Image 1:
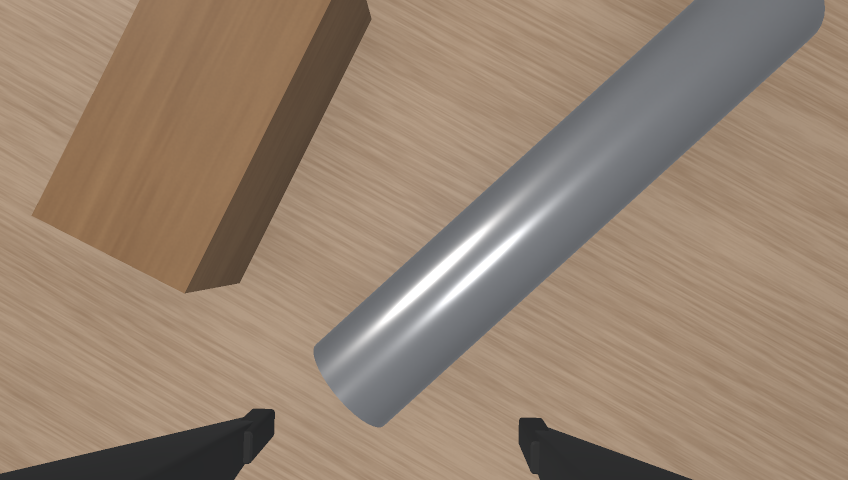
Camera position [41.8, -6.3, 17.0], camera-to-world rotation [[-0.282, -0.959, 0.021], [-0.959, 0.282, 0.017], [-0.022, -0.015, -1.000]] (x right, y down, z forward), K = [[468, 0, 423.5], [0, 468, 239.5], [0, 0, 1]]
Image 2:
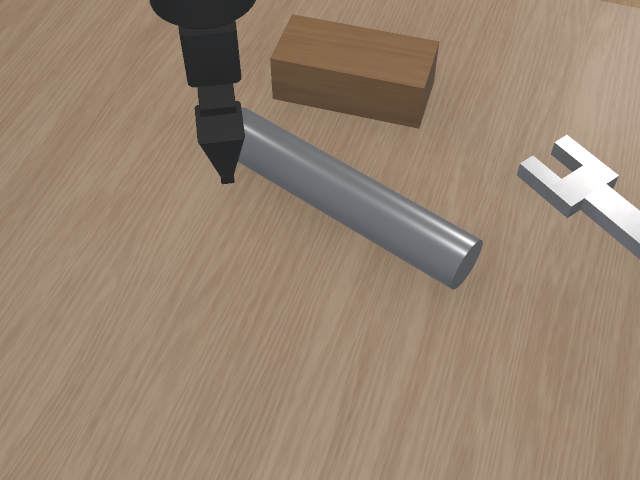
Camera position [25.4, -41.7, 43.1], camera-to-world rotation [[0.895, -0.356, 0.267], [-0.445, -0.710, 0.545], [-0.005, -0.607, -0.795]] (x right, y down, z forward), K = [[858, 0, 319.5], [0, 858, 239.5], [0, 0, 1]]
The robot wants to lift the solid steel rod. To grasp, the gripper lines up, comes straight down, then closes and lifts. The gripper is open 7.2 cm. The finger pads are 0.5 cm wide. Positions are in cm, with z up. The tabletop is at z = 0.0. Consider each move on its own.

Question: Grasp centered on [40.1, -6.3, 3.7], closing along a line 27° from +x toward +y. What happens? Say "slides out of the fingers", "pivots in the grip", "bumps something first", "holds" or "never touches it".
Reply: never touches it

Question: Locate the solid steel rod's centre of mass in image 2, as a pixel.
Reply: [343, 193]

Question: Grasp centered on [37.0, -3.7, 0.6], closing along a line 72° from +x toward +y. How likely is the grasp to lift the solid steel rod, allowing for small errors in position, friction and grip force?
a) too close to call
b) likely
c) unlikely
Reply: c
